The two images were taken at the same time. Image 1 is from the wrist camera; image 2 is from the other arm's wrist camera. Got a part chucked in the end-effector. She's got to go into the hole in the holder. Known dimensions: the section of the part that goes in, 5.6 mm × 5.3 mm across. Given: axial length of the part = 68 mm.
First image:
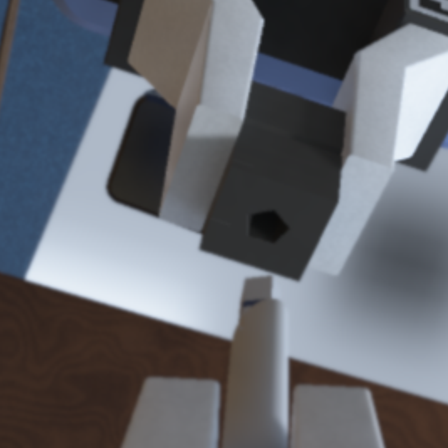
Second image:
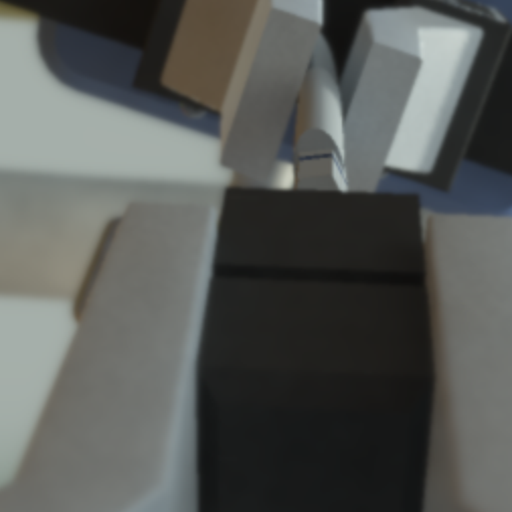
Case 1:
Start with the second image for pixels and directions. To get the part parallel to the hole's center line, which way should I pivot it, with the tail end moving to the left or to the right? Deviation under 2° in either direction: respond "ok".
ok

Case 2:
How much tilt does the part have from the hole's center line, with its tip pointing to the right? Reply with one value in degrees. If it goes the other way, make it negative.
0.5

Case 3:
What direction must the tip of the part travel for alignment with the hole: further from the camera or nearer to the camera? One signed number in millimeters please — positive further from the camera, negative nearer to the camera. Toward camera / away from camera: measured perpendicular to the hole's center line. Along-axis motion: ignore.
-4.4

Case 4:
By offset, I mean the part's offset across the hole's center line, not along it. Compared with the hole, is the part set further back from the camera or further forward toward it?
Further back

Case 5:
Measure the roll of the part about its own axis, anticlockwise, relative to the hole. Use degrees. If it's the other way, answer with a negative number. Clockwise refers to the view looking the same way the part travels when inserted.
-9.2

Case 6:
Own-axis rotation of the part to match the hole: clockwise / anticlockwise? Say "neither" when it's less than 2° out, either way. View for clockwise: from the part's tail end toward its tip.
Anticlockwise

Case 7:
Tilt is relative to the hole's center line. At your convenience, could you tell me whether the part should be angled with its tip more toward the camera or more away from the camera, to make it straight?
Away
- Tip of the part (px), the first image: (261, 292)
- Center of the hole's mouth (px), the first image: (266, 226)
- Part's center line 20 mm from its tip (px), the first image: (257, 377)
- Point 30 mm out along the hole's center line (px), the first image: (242, 382)
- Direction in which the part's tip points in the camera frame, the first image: [0.07, -0.49, 0.87]
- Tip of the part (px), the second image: (318, 199)
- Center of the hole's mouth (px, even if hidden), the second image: (318, 271)
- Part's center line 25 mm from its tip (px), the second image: (319, 137)
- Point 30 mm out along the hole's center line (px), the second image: (325, 103)
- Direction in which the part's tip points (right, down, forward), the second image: [-0.04, 0.22, -0.97]
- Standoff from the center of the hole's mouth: 18.4 mm
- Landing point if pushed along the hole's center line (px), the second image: (313, 315)
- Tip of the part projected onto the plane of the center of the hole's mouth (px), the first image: (274, 202)

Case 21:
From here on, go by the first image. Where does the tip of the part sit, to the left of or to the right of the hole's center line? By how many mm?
0.6 mm right
